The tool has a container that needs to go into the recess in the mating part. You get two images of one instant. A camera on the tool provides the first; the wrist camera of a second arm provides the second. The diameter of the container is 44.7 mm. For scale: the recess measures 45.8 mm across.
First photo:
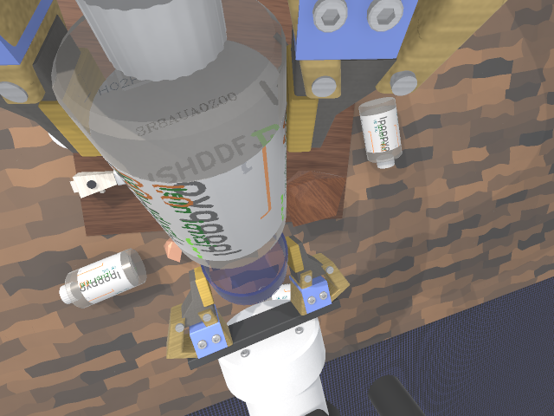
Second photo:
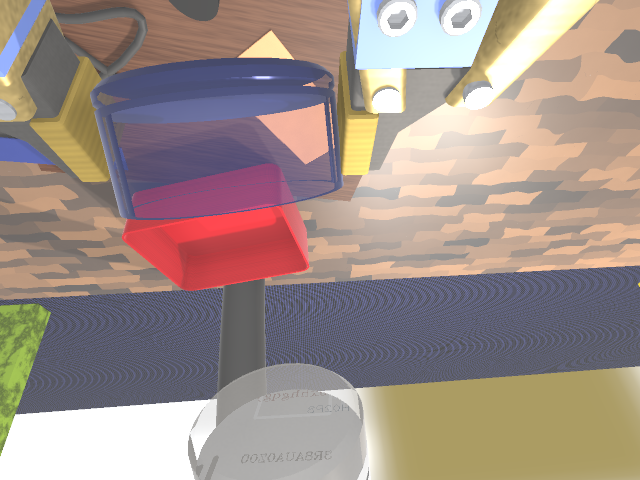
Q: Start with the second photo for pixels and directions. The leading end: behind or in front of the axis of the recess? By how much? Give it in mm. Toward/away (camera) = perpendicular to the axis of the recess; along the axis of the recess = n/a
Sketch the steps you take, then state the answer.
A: The second photo: leading end at (276, 410), recess at (237, 195)
The first photo: leading end at (229, 215), recess at (243, 252)
Let g be the gap along the axis, d the offset away from the second photo's camera, and s the offset to the right in the second photo
s ≈ 0.7 mm
In the second photo it looks 55.5 mm out along the axis: 0.99 g - 0.11 d = 55.5
In the first photo it looks 15.4 mm out along the axis: 0.36 g + 0.93 d + 0.13 s = 15.4
Solving: g = 55.5 mm, d = -5.0 mm
Answer: In front, 5.0 mm
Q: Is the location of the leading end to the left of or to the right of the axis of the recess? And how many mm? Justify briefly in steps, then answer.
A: Leading end at (276, 410), recess at (237, 195)
Gap along the axis ≈ 55.3 mm
Pushed straight in, it lands at (241, 197)
Its miss has a component of 3.2 px to the right
Scale that way ≈ 4.54 px/mm
Offset = 3.2 / 4.54 = 0.7 mm
Answer: Right, 0.7 mm
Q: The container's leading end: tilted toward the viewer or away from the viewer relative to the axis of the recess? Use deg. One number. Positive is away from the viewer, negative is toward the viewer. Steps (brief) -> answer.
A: Leading end at (276, 410)
20 mm back along its center line: (287, 471)
If it were straight, that would be at (286, 472)
The difference has a component of 0.1 px away from the viewer
At about 3.08 px/mm, that's 0.1 / 3.08 = 0.0 mm
Its back end leans asin(0.0 / 20) = 0° that way
Answer: 0
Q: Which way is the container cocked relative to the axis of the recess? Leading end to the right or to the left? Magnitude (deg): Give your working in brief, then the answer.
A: Leading end at (276, 410)
20 mm back along its center line: (287, 471)
If it were straight, that would be at (286, 472)
The difference has a component of 1.2 px to the right
At about 3.77 px/mm, that's 1.2 / 3.77 = 0.3 mm
Its back end leans asin(0.3 / 20) = 1° that way, so its leading end points to the left
Answer: Left, 1°
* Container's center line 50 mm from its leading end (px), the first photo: (198, 127)
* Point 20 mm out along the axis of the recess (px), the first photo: (239, 238)
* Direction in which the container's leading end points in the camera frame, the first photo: [0.02, 0.46, 0.89]
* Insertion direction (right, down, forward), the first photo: [0.01, 0.47, 0.89]
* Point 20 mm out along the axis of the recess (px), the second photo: (251, 276)
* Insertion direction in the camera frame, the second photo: [-0.11, -0.96, -0.26]
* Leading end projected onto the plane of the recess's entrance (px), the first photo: (243, 260)
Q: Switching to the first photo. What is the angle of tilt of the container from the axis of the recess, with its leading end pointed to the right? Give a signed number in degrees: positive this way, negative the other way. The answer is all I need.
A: 1
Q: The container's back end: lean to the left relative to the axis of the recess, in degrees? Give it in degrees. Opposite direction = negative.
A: 1
